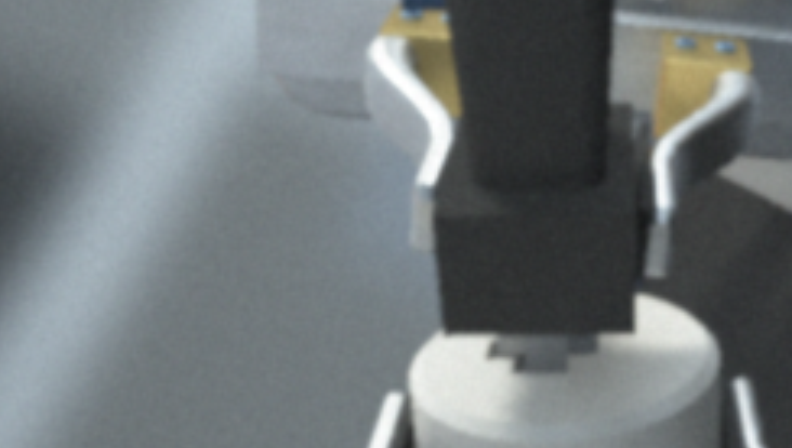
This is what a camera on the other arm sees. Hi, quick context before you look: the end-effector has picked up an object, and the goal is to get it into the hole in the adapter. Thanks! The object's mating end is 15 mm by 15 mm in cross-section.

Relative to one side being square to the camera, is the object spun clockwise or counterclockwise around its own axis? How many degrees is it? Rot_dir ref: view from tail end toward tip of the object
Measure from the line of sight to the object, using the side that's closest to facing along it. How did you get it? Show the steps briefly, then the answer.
Across its tip, its midline runs from (503, 342) to (596, 341)
Square to the camera, that would run from (502, 344) to (596, 338)
So it's rolled about 5° clockwise
Answer: 5° clockwise
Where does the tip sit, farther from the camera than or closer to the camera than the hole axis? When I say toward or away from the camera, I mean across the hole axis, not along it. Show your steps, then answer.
Tip at (550, 341), hole at (537, 347)
Gap along the axis ≈ 1.8 mm
Pushed straight in, it lands at (550, 352)
Its miss has a component of 5.9 px closer to the camera
Scale that way ≈ 3.0 px/mm
Offset = 5.9 / 3.0 = 2.0 mm
Answer: Closer
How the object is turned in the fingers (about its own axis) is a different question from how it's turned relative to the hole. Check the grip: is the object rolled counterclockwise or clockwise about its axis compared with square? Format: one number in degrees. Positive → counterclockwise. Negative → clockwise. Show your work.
Across its tip, its midline runs from (503, 342) to (596, 341)
Square in the fingers, that would run from (503, 341) to (596, 341)
So it's rolled about 1° counterclockwise
Answer: +1
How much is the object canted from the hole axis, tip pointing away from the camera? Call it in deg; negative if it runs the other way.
+12
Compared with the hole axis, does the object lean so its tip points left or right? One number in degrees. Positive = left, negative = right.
+1
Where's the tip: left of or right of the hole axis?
Right
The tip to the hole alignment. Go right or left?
Left
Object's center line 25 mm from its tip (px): (543, 201)
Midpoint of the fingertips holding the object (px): (542, 237)
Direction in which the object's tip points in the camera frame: [0.00, 0.89, 0.45]
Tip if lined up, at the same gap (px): (536, 337)
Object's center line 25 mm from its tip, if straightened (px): (539, 186)
